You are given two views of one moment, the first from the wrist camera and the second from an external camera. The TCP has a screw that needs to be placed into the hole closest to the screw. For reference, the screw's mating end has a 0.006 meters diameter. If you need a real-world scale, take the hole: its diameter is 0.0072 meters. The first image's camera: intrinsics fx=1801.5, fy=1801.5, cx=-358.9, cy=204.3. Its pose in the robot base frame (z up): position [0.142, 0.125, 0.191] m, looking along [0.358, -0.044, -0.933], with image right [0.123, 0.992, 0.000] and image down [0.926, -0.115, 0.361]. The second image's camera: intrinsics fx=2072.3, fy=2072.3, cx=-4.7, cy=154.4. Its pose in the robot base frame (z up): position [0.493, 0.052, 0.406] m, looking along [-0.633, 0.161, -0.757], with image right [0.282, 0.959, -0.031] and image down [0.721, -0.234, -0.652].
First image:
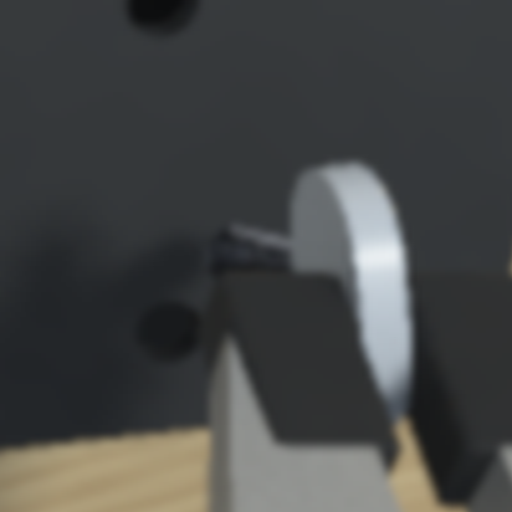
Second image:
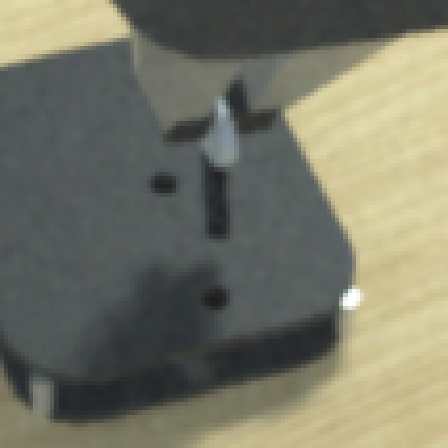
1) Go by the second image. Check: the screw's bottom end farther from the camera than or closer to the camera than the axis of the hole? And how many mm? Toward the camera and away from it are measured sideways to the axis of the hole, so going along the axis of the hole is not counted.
12.4 mm farther

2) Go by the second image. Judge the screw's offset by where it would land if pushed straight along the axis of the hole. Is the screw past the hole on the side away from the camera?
Yes

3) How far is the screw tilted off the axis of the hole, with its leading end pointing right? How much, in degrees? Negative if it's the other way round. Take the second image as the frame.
+6

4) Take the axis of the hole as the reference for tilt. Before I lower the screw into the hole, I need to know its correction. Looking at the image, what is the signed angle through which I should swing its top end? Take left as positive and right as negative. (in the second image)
-6°

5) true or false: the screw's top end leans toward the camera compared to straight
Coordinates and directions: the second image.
false

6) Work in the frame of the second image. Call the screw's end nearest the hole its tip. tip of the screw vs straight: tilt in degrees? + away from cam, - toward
-15°

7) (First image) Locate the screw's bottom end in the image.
[235, 254]

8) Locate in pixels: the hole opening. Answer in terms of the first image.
[169, 332]

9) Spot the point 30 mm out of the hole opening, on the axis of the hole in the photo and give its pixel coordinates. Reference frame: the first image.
[261, 476]

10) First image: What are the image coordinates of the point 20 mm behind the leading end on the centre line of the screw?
[304, 282]

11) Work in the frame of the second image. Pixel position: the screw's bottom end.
[218, 234]

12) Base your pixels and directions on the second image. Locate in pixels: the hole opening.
[215, 297]

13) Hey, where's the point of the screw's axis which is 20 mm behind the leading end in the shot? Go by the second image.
[214, 163]

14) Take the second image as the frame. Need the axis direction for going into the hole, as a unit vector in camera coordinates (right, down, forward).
[0.03, 0.65, 0.76]

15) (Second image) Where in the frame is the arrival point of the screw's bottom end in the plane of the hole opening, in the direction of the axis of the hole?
[216, 254]

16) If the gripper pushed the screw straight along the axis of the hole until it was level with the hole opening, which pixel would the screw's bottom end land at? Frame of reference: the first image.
[212, 225]

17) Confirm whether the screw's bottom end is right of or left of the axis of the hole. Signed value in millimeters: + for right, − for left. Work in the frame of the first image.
+3.1

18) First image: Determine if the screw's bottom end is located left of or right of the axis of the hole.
Right
